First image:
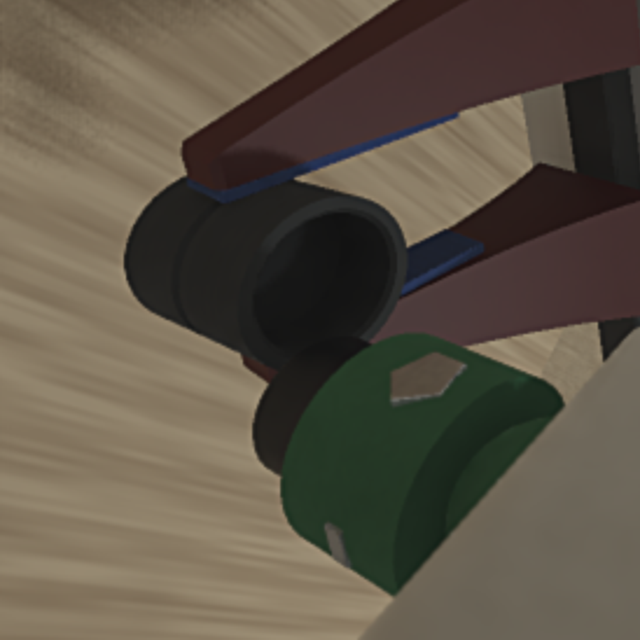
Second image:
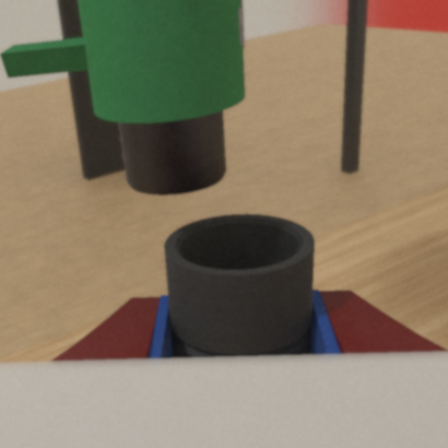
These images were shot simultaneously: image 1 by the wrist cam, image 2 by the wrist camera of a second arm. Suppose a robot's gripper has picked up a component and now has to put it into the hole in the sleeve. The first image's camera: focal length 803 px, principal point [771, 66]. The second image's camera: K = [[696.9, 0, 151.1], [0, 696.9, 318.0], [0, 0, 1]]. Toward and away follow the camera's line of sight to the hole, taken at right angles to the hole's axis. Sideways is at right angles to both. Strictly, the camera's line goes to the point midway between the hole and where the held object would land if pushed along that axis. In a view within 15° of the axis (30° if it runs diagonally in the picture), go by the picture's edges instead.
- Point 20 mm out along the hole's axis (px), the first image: [459, 328]
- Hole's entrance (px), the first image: [330, 283]
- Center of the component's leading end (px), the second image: [176, 178]
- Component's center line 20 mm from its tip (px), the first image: [459, 474]
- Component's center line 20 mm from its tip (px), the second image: [160, 13]
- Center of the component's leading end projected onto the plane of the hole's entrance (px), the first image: [281, 384]
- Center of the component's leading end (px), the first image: [318, 402]
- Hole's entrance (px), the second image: [238, 241]
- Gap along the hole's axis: 6 mm
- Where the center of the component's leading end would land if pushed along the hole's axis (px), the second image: [179, 222]
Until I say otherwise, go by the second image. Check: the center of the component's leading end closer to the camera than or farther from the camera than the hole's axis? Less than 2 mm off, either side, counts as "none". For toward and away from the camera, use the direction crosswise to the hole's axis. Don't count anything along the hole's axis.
Farther
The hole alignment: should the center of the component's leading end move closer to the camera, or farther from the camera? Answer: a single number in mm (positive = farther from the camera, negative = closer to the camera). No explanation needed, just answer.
-7
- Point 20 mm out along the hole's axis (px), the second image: [234, 76]
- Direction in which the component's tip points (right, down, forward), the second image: [0.11, 0.86, 0.49]
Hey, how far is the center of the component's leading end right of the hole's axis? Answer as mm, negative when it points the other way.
-7
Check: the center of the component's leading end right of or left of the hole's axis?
Left
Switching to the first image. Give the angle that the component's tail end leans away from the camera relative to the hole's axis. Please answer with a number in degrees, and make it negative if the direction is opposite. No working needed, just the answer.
+1.2
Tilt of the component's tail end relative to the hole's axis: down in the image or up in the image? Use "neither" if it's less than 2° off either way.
neither
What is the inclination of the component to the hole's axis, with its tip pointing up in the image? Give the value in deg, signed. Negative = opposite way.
+1.0
